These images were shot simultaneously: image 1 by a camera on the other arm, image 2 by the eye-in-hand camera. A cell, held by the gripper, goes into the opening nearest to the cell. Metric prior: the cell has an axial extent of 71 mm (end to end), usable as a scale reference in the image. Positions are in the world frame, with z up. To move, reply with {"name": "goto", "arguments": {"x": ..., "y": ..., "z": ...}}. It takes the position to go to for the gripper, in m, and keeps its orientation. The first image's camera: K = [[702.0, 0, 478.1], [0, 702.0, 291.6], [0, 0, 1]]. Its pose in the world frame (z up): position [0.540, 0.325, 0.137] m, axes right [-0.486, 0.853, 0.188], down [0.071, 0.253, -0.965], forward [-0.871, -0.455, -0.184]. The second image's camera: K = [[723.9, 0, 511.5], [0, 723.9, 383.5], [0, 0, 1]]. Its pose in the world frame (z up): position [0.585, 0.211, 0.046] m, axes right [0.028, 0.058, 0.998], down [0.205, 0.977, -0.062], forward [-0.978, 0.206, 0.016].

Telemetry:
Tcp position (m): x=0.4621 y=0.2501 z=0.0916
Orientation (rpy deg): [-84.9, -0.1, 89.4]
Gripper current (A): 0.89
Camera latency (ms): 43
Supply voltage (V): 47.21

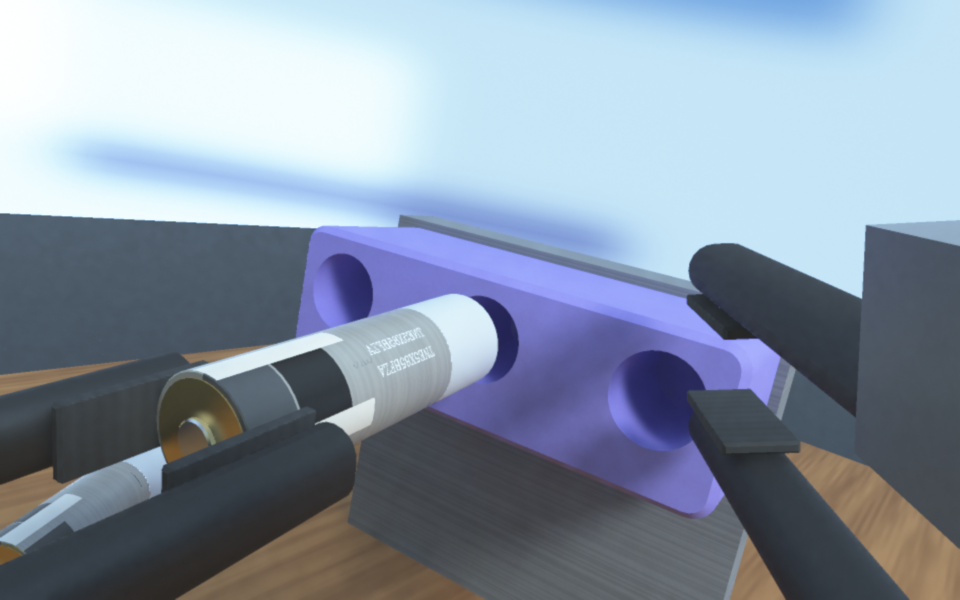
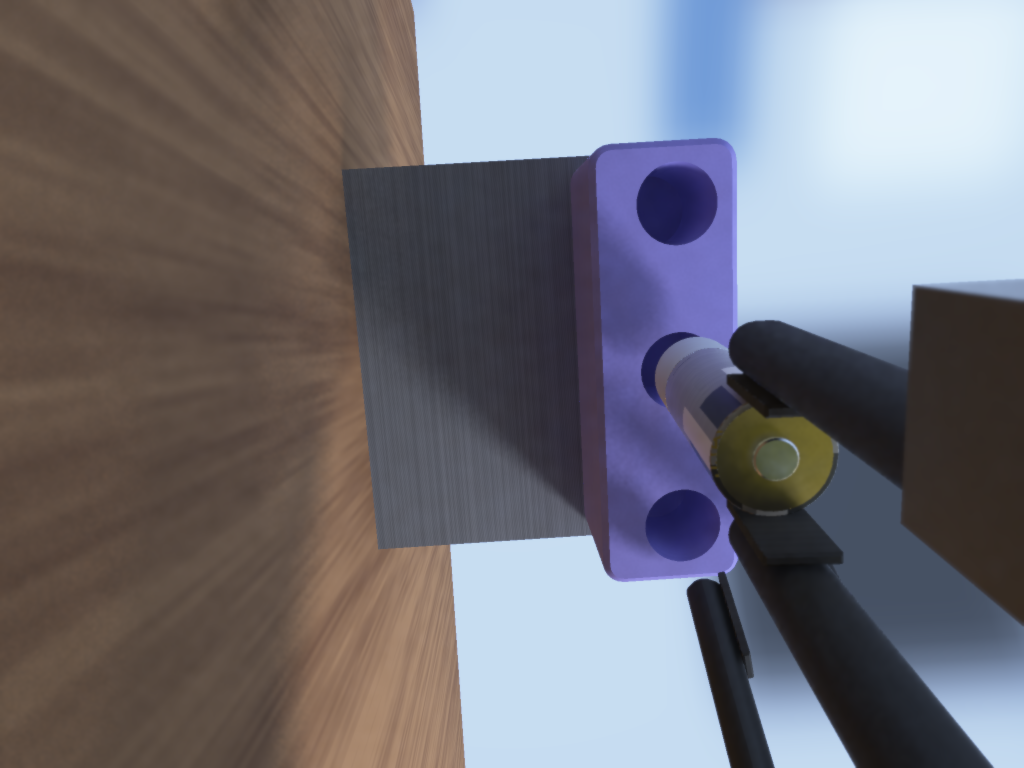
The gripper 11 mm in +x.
{"name": "goto", "arguments": {"x": 0.4731, "y": 0.2501, "z": 0.0916}}
